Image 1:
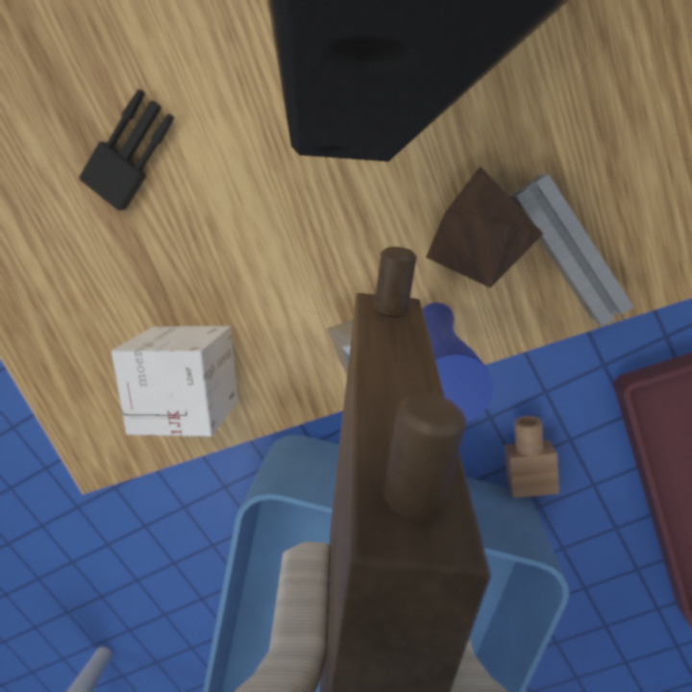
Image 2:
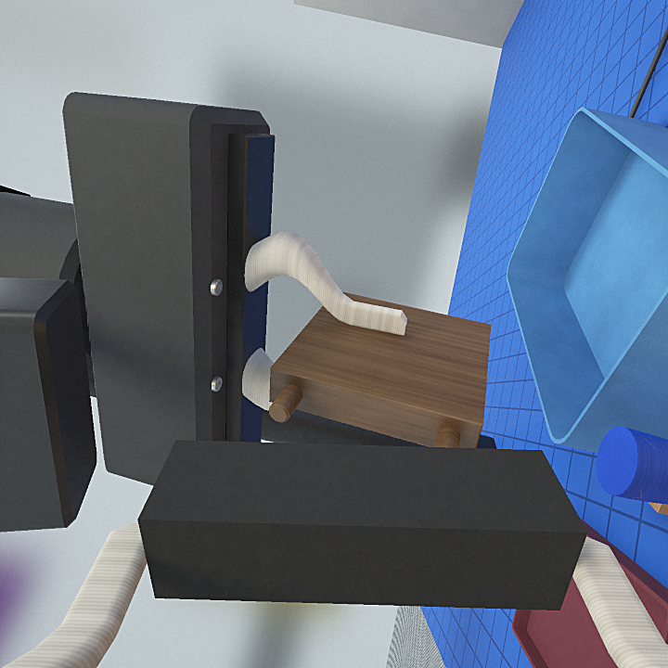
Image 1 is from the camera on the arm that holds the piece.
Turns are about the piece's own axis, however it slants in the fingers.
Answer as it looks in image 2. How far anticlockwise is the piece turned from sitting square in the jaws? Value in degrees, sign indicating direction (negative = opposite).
-1.2

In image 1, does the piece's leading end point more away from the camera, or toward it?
Toward

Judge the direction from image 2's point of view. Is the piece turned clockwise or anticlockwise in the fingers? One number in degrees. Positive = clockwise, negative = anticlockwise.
1.2

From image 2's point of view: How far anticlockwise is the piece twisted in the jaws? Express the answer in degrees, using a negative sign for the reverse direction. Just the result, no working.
-1.2
